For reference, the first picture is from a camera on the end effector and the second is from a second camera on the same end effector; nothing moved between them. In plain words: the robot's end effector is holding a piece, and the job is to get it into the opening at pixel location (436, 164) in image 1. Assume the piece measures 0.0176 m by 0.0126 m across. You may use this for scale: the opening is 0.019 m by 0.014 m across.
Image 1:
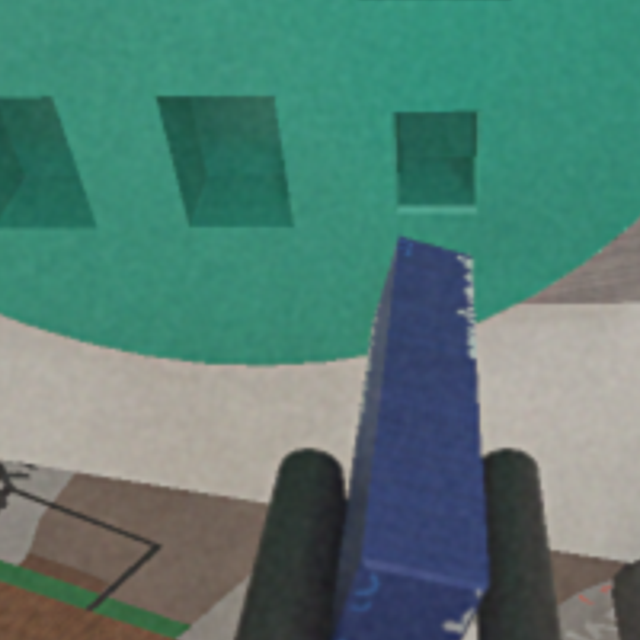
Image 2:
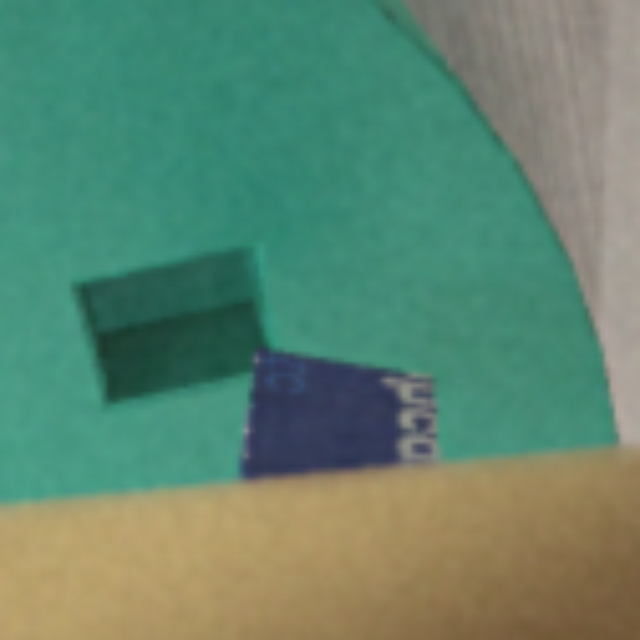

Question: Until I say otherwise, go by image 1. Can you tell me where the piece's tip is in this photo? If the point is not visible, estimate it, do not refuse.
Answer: (420, 288)

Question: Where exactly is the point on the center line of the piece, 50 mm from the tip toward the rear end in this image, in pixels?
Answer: (409, 480)

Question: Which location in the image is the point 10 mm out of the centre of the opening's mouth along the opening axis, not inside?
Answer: (436, 196)

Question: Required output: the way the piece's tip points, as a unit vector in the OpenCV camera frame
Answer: [0.00, -0.53, 0.85]

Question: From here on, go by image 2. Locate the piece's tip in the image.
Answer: (334, 415)

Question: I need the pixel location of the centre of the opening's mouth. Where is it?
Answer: (180, 330)

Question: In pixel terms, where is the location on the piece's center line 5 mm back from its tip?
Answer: (333, 443)

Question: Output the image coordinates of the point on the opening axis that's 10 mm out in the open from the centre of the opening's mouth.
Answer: (191, 376)

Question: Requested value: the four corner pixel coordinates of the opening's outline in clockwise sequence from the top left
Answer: (78, 287), (256, 249), (276, 371), (110, 407)

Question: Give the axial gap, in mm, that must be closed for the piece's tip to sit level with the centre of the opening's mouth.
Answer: 18 mm

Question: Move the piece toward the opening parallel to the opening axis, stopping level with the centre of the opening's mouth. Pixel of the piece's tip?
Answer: (303, 330)

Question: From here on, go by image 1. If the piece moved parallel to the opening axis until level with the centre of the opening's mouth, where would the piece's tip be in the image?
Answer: (421, 225)

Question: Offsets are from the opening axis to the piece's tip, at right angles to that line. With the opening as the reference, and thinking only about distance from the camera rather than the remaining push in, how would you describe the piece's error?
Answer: Further from the camera than the target

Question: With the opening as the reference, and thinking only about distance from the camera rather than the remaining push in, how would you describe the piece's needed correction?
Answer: Closer to the camera

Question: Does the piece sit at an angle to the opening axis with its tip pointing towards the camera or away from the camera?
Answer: away

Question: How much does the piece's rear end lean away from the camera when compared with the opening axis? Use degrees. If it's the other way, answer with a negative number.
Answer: -12

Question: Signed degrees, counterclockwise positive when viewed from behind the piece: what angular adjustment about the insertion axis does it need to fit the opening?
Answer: +17

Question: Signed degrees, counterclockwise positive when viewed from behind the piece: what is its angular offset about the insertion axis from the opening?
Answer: -17

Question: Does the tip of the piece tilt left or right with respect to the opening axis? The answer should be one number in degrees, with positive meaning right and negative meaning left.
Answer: 1

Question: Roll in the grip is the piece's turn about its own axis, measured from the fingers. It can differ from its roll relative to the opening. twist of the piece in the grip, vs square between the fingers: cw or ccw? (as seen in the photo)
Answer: cw

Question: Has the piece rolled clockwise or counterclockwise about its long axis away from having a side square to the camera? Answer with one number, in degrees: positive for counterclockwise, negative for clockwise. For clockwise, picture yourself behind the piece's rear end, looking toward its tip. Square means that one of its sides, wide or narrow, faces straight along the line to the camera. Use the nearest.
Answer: -13

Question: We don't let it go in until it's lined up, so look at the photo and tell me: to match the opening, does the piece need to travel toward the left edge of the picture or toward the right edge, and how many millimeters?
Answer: Toward the right edge, 3 mm

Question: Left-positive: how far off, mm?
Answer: 3 mm

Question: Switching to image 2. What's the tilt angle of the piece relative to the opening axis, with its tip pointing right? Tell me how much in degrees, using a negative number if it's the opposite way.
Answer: 12

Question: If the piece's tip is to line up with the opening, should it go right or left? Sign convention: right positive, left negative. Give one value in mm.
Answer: -13

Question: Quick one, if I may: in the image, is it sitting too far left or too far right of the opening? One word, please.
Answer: right
